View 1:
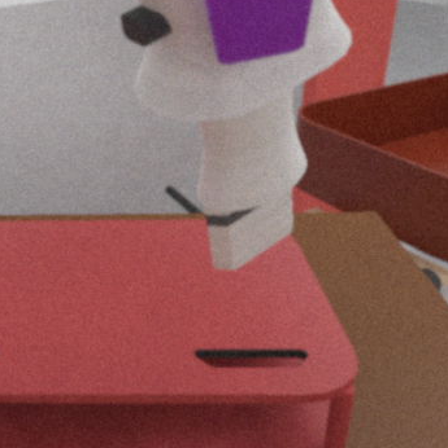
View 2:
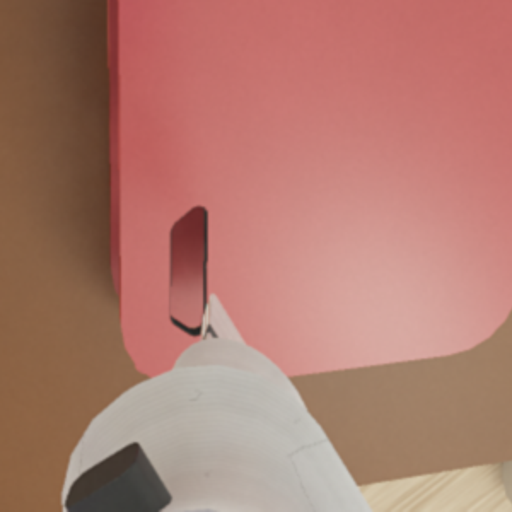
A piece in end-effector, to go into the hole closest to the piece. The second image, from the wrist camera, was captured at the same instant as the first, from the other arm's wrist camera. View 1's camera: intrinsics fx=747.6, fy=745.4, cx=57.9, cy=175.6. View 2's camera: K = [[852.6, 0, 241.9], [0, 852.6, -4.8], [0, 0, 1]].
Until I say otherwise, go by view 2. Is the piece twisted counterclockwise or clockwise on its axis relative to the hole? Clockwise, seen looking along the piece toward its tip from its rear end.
Counterclockwise

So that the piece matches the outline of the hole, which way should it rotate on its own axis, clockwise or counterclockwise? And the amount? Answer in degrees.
32° clockwise

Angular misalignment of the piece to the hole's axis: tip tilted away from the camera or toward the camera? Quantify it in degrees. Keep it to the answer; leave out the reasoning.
15° away
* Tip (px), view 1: (258, 247)
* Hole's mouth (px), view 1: (252, 358)
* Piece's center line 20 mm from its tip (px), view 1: (252, 181)
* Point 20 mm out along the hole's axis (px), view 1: (259, 288)
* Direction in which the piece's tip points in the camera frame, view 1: [0.22, 0.77, 0.60]
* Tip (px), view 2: (242, 359)
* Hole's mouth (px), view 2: (188, 273)
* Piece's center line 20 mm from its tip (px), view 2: (242, 420)
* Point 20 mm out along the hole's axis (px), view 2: (209, 331)
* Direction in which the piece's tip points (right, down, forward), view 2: [0.00, 0.00, 1.00]
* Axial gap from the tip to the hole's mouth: 29 mm
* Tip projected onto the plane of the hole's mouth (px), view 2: (207, 270)
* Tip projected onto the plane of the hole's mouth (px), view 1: (248, 348)

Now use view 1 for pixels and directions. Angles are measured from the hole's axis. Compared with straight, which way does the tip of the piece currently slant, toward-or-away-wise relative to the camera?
Away from the camera
